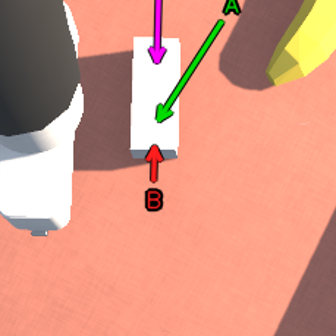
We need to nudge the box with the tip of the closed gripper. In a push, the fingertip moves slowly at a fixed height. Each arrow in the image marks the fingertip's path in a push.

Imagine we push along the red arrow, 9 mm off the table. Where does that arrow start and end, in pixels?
From (153, 180) to (154, 147)

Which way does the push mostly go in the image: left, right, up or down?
up

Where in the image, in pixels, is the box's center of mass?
(155, 98)

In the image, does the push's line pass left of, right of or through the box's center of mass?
Through it

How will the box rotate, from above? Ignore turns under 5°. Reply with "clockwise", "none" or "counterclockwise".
none
